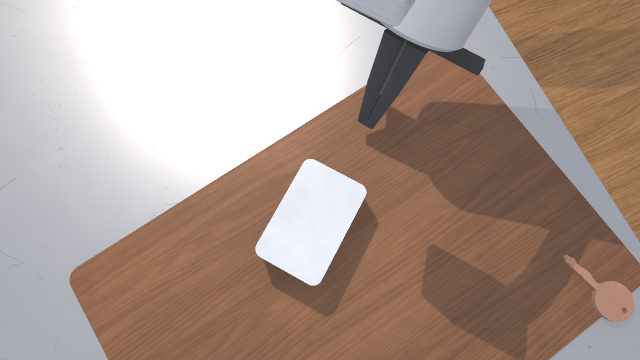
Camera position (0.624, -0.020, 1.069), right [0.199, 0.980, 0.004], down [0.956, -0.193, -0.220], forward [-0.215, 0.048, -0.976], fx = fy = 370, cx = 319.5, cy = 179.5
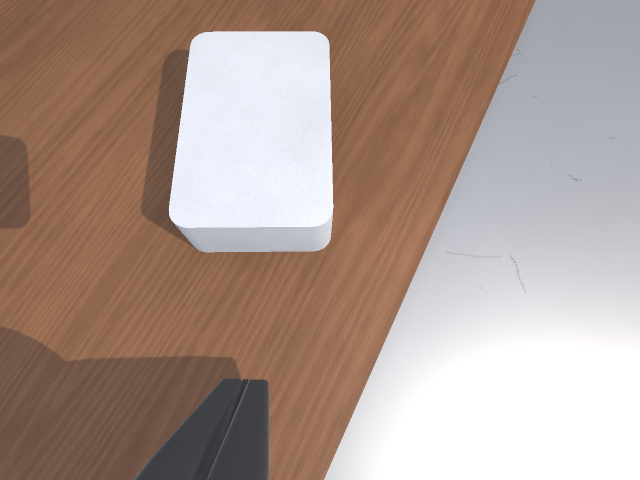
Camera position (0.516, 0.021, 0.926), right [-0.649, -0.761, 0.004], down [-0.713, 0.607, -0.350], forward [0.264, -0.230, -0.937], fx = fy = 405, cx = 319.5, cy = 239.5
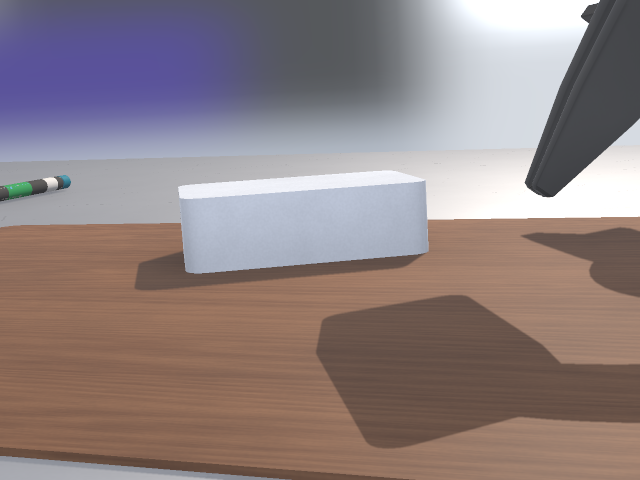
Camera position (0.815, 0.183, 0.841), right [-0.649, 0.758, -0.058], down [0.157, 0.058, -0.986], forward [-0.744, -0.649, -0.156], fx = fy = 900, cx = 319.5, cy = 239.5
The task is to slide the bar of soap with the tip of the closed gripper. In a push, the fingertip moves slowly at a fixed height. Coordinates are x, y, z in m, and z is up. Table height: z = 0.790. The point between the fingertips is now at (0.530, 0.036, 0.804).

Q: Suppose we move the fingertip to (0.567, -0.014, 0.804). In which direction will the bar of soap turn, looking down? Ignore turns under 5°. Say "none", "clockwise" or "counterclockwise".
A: counterclockwise
